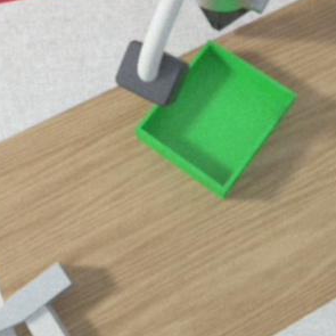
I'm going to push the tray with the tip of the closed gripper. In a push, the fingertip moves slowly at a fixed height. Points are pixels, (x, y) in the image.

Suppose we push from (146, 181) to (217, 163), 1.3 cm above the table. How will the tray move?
It slides, and turns counterclockwise by about 20° (seen from above).
